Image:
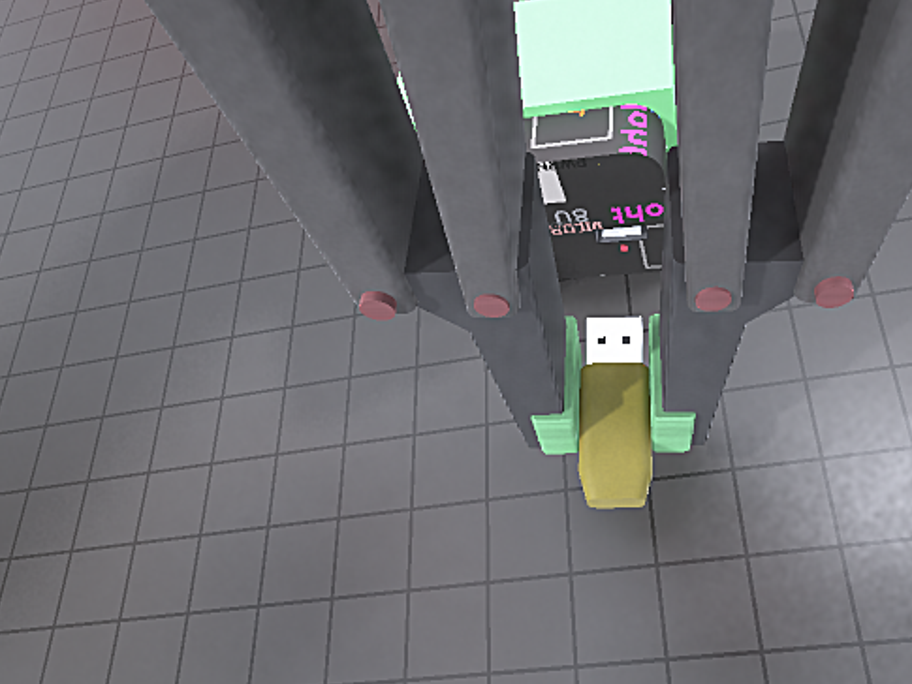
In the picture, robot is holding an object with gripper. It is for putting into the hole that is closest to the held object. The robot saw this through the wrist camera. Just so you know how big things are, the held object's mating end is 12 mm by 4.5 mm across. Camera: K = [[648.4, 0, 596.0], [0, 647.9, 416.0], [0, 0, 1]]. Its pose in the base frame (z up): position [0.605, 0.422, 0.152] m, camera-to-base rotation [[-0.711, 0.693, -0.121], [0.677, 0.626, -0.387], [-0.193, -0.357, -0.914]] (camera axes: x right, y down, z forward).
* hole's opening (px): [621, 234]
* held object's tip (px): [614, 322]
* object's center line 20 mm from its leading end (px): [615, 406]
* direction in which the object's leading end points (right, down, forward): [0.00, -0.93, 0.37]
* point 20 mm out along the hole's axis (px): [619, 304]
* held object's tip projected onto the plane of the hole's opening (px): [617, 209]

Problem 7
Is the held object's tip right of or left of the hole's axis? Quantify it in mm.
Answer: 1 mm left

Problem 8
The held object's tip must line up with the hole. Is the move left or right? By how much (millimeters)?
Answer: 1 mm right

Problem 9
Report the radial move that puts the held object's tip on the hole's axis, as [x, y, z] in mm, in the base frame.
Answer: [0.4, -0.4, -9.3]

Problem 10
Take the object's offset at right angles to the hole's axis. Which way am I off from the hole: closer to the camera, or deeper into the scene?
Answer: Closer to the camera.

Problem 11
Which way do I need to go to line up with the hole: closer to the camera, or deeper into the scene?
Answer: Deeper into the scene.

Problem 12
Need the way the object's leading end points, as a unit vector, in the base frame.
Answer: [-0.69, -0.72, 0.00]

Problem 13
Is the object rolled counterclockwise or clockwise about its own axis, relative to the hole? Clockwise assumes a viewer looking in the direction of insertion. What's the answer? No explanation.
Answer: clockwise

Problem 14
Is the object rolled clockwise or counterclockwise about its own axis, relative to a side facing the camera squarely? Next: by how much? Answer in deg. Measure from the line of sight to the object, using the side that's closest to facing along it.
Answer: 1.7° counterclockwise

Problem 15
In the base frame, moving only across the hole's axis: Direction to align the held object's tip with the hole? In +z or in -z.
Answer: -z
